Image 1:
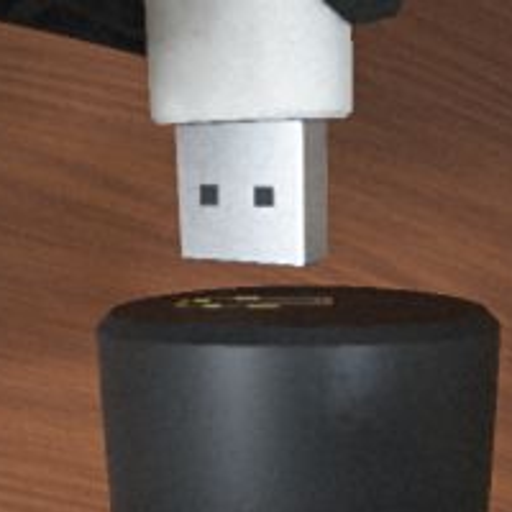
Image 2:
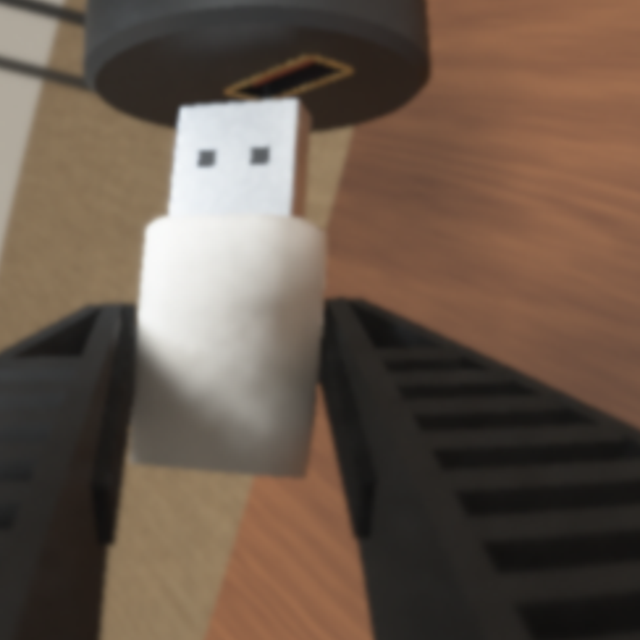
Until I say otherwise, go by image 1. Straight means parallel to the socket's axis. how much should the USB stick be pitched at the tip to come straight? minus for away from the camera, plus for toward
+6°

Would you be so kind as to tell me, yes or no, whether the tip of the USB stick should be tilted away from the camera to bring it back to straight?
No

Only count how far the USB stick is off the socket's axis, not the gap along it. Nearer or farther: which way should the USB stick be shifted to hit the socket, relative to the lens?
Farther

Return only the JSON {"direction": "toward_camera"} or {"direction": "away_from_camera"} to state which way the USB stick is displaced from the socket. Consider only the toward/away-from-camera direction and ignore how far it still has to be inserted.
{"direction": "toward_camera"}

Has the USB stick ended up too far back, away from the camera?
No
